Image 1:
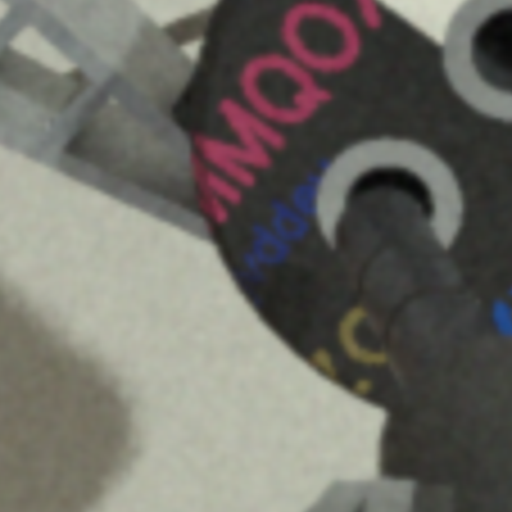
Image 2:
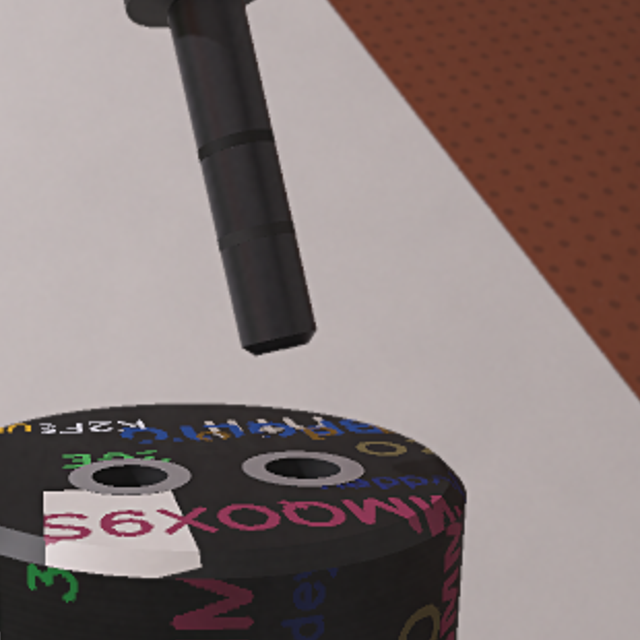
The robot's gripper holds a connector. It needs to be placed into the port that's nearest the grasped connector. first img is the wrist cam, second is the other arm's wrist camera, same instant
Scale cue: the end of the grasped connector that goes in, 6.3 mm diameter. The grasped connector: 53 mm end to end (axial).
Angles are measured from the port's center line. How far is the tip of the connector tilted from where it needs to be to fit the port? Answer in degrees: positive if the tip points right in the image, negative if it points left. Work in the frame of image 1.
-16°
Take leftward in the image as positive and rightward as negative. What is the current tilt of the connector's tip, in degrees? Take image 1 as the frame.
16°
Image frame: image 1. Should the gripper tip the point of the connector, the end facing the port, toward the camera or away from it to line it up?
Toward the camera
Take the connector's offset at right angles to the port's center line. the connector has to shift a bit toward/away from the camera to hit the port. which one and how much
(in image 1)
away, 3.1 mm
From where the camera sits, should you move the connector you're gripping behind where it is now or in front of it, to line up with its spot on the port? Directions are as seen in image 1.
Behind
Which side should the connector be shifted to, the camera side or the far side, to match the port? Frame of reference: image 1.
The far side, 3.1 mm.
